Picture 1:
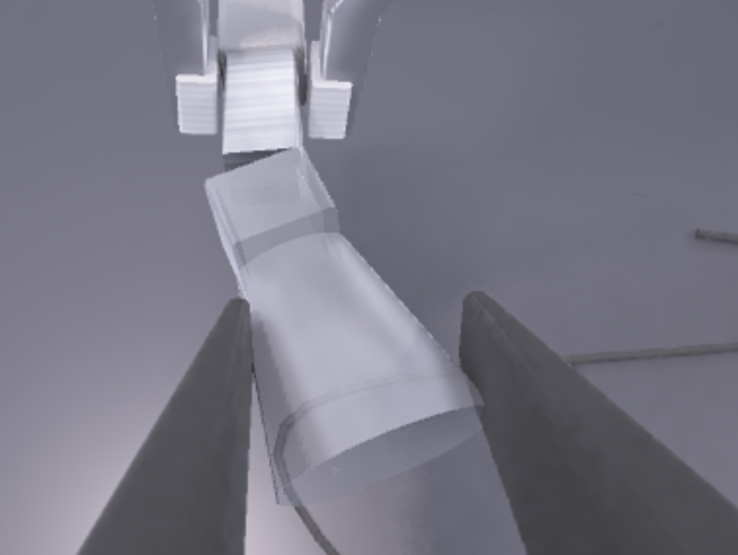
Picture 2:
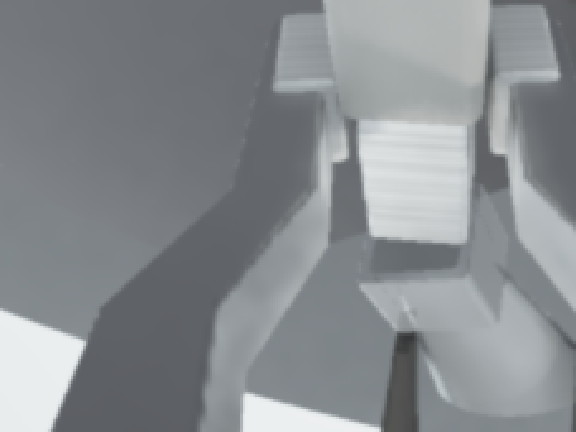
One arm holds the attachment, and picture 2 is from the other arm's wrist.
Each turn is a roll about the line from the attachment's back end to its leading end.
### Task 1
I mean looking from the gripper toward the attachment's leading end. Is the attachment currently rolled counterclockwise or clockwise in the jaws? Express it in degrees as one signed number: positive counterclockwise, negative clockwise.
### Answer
+6
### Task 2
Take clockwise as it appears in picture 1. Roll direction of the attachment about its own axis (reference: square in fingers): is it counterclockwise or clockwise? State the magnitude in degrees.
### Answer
counterclockwise, 6°
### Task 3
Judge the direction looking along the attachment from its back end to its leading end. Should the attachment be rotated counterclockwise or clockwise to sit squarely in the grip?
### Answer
clockwise
